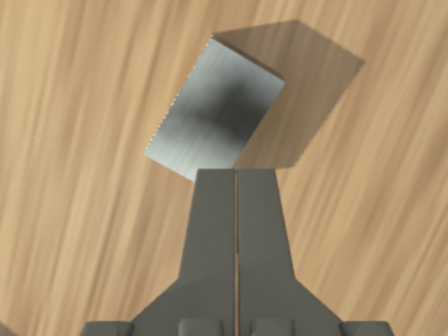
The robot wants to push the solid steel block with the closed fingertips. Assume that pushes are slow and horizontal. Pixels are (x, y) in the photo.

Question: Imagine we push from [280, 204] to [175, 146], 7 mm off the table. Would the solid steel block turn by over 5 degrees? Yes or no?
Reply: Yes
